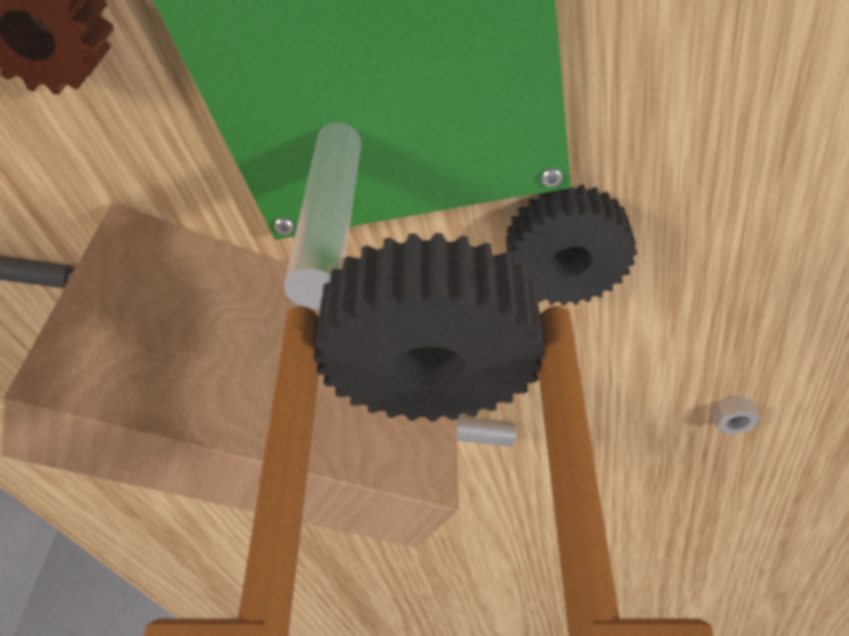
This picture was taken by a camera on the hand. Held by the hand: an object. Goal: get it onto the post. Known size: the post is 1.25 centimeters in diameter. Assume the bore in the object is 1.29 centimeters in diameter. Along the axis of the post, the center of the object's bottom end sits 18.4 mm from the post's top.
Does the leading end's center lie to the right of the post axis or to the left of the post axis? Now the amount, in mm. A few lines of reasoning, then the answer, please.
Leading end at [429, 308], post at [312, 289]
Gap along the axis ≈ 18.4 mm
Pushed straight on, it lands at [429, 245]
Its miss has a component of 112.5 px right
Scale that way ≈ 4.65 px/mm
Offset = 112.5 / 4.65 = 24.2 mm
=> 24.2 mm right

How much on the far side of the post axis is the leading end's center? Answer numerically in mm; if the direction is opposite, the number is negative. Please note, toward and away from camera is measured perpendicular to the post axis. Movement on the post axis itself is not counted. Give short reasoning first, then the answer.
Leading end at [429, 308], post at [312, 289]
Gap along the axis ≈ 18.4 mm
Pushed straight on, it lands at [429, 245]
Its miss has a component of 56.3 px to the near side
Scale that way ≈ 3.43 px/mm
Offset = 56.3 / 3.43 = 16.4 mm
=> -16.4

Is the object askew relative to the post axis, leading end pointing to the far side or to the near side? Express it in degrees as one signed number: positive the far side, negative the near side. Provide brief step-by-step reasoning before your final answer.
Leading end at [429, 308]
10 mm back along its center line: [429, 351]
If it were straight, that would be at [429, 347]
The difference has a component of 4.2 px to the far side
At about 3.68 px/mm, that's 4.2 / 3.68 = 1.1 mm
Its back end leans asin(1.1 / 10) = 6° that way, so its leading end points to the near side
=> -6

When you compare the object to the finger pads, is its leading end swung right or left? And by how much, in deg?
0°

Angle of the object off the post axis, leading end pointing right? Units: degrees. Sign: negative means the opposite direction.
-1

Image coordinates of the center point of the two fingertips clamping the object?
[428, 323]

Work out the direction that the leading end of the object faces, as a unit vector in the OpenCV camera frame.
[0.00, -0.80, 0.60]

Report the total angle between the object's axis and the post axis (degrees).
7
